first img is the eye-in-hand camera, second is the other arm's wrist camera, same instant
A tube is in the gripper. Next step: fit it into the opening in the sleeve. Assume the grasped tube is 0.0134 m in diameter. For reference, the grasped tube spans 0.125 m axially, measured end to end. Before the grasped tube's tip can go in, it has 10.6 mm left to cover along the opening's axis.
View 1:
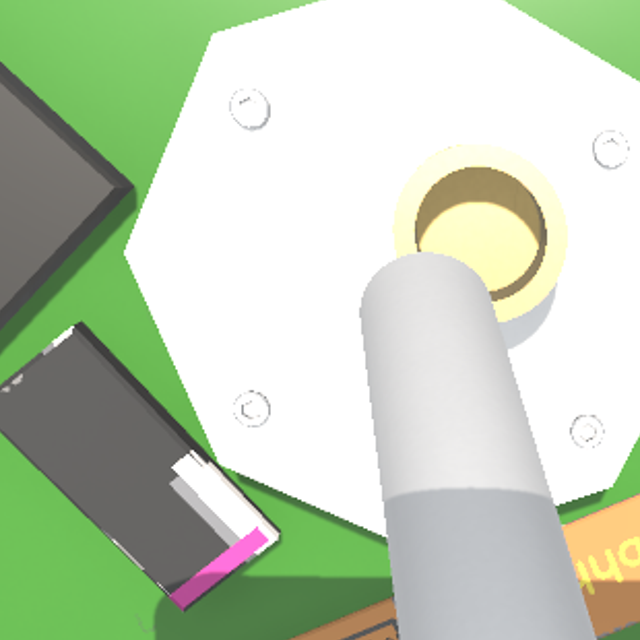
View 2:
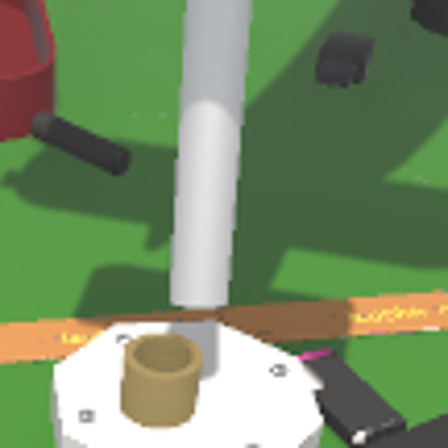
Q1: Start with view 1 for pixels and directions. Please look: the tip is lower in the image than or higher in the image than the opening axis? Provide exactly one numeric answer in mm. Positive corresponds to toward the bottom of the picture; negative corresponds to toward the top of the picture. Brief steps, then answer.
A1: Tip at (427, 314), opening at (481, 235)
Gap along the axis ≈ 10.6 mm
Pushed straight in, it lands at (428, 301)
Its miss has a component of 65.1 px toward the bottom of the picture
Scale that way ≈ 9.46 px/mm
Offset = 65.1 / 9.46 = 6.9 mm
=> +6.9
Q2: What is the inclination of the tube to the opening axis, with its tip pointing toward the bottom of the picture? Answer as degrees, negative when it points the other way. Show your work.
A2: Tip at (427, 314)
30 mm back along its center line: (462, 476)
If it were straight, that would be at (422, 364)
The difference has a component of 118.2 px toward the bottom of the picture
At about 12.17 px/mm, that's 118.2 / 12.17 = 9.7 mm
Its back end leans asin(9.7 / 30) = 19° that way, so its tip points toward the top of the picture
=> -19
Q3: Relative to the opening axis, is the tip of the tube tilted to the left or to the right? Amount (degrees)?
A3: 5 degrees left
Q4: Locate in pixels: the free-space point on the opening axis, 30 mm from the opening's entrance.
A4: (491, 261)
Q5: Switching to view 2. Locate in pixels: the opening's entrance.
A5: (163, 354)
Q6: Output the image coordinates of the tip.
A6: (198, 301)
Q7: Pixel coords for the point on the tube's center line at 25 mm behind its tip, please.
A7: (206, 184)
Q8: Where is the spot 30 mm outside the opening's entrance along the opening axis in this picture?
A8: (177, 233)
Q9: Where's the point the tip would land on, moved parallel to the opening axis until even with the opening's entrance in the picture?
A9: (192, 341)
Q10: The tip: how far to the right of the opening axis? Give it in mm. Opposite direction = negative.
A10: +6.5
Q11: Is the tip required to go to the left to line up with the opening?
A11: yes
